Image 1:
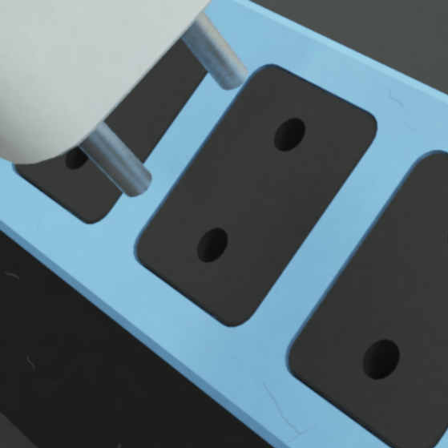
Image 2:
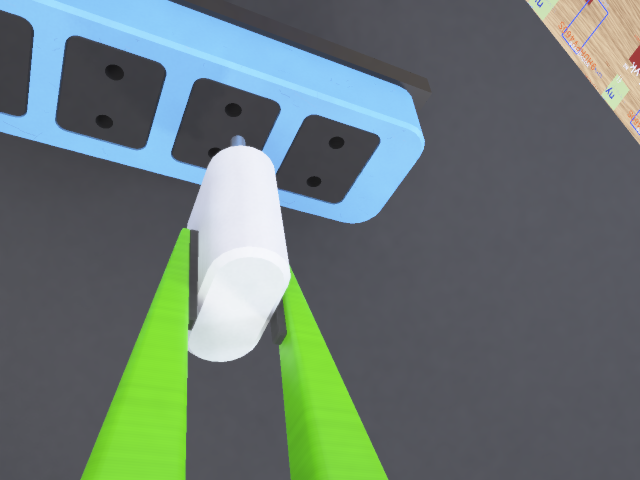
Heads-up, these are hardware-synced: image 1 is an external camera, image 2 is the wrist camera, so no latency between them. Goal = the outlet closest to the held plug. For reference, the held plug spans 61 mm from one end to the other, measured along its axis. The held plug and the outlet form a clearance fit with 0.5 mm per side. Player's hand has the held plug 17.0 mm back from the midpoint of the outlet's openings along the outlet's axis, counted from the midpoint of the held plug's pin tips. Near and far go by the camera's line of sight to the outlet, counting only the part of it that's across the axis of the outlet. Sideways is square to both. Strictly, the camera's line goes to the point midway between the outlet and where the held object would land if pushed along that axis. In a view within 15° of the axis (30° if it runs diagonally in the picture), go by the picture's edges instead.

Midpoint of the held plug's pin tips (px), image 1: (187, 132)
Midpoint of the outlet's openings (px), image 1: (251, 189)
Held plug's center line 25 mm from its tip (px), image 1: (81, 8)
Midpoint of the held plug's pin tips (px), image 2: (228, 166)
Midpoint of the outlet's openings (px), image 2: (224, 132)
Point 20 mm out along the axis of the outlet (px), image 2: (221, 173)
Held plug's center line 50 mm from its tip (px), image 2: (233, 279)
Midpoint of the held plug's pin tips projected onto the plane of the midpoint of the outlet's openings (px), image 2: (229, 132)
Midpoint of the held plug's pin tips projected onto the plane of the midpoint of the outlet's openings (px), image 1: (261, 189)
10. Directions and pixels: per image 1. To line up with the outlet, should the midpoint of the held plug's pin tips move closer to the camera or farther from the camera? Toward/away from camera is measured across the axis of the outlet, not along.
Farther
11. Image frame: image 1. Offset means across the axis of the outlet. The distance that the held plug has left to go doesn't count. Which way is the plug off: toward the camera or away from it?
Toward the camera, 1.6 mm.
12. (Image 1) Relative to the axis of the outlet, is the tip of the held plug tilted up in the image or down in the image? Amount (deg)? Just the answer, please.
Down, 9°
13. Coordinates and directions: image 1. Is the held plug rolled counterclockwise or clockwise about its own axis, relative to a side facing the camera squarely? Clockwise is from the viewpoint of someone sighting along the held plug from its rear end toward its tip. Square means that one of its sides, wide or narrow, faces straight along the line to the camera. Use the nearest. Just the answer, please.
Counterclockwise
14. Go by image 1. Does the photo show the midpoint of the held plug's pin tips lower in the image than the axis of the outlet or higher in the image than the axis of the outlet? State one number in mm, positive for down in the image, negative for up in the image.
-0.9
